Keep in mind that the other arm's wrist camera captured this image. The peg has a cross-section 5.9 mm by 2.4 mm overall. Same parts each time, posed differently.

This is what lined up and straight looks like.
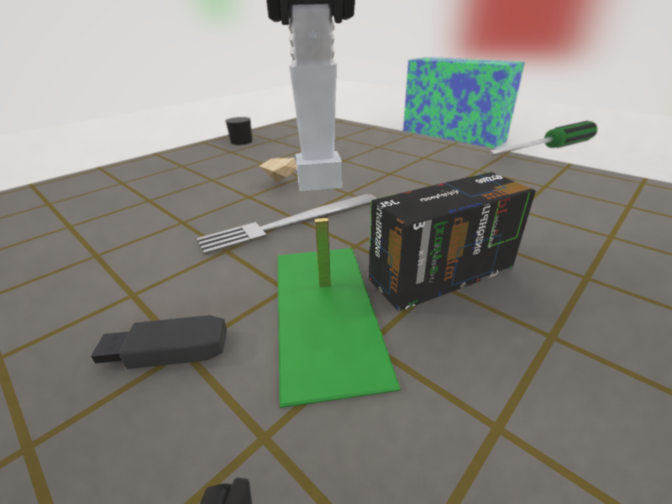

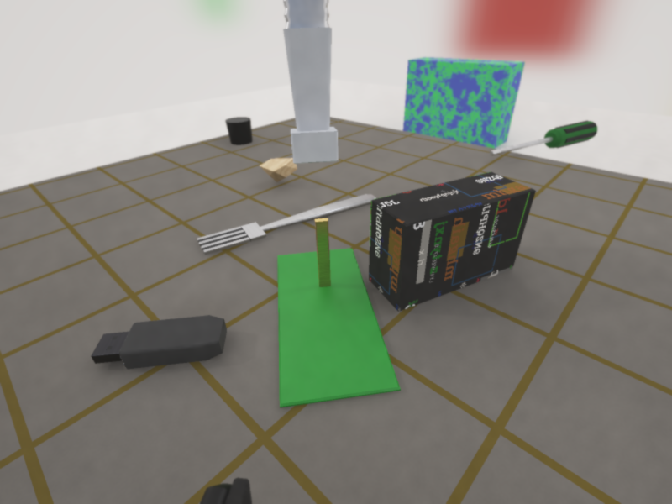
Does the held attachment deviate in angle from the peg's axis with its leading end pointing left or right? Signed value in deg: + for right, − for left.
0.0

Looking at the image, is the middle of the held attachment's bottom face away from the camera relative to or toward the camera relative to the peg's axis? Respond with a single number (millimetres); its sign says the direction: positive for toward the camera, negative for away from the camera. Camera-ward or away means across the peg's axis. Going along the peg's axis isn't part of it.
1.1

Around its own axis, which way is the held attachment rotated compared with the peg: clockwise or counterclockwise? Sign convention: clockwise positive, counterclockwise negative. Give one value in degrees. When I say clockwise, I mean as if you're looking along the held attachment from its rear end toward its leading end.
1.5

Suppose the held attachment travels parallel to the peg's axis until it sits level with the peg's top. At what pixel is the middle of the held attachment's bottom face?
[318, 221]

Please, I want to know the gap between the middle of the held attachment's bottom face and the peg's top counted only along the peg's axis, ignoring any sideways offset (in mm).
28.1 mm

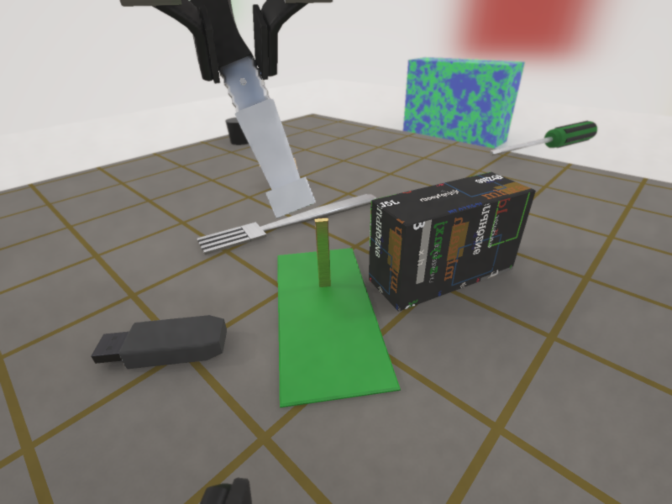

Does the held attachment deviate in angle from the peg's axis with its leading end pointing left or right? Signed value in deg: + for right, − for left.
18.1

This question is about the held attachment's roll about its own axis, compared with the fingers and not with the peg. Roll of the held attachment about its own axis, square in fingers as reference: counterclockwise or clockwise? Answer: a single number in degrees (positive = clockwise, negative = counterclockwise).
15.3

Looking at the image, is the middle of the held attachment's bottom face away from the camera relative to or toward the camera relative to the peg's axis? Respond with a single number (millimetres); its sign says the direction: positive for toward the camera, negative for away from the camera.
3.1

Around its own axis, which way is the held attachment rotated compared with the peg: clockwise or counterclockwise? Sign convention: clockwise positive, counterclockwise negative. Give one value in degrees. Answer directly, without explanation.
0.3

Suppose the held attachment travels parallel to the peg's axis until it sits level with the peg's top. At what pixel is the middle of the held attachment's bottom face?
[298, 224]

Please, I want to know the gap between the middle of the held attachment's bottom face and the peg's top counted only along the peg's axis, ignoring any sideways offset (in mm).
7.1 mm

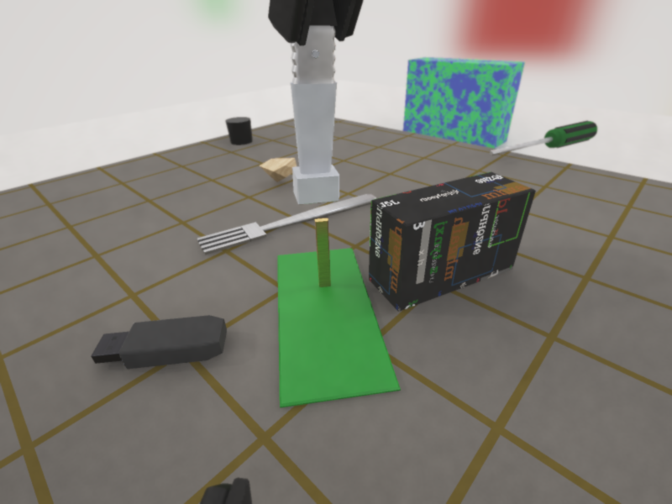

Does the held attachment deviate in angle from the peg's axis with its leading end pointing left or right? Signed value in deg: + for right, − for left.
-2.2

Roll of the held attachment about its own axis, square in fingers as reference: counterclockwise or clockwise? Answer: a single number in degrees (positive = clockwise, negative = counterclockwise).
26.2

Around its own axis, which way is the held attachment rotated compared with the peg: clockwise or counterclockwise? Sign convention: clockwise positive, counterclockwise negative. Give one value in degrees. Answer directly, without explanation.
-5.6

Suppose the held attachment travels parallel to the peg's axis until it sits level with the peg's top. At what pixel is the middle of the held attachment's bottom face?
[317, 220]

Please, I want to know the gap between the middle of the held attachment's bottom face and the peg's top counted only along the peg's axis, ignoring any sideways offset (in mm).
11.4 mm

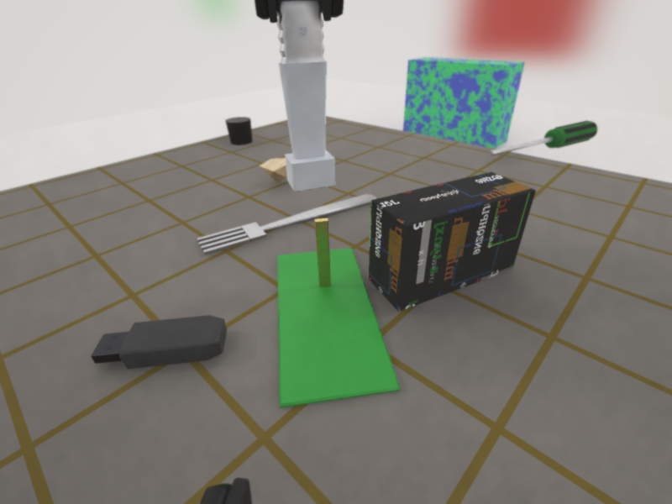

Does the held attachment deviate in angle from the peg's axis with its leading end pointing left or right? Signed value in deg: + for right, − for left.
0.1

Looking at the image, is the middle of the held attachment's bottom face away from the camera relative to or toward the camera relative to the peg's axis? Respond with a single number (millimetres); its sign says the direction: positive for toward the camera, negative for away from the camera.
1.2

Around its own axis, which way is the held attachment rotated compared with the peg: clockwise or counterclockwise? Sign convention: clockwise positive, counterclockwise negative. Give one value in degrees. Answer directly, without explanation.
-9.6

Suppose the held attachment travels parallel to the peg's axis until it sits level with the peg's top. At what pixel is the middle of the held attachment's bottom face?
[313, 221]

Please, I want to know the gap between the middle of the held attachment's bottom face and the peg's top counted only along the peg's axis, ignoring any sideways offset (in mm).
18.0 mm
